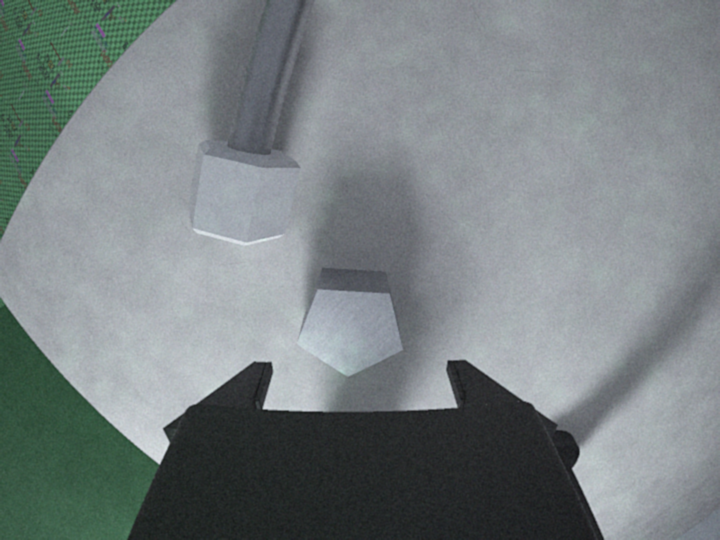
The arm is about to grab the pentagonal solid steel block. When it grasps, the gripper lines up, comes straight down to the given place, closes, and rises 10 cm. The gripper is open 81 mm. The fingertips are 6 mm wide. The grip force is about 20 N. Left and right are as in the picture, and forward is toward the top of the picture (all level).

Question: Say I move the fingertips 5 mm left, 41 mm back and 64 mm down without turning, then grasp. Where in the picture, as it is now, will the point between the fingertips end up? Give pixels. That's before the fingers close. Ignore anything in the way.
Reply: [352, 355]

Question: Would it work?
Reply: No
